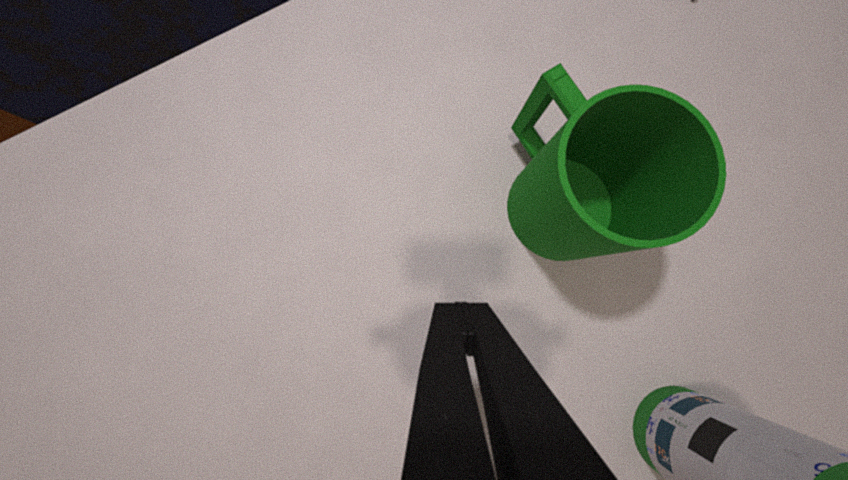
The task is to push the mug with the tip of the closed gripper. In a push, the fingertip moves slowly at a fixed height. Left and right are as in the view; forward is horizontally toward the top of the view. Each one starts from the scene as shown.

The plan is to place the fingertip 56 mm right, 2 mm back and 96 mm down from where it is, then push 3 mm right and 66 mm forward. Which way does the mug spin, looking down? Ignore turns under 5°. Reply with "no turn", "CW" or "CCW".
CW

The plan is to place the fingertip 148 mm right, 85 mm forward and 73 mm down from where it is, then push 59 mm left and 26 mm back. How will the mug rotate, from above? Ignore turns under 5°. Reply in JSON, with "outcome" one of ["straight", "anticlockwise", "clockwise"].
{"outcome": "clockwise"}

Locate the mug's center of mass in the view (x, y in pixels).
[581, 185]

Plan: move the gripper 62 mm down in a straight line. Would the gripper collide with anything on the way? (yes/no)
no

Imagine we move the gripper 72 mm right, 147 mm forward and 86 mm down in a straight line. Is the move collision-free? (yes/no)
no

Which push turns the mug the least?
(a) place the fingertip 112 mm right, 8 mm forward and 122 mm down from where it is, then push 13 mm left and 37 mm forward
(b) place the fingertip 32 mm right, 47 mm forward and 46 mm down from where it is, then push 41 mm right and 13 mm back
(a)
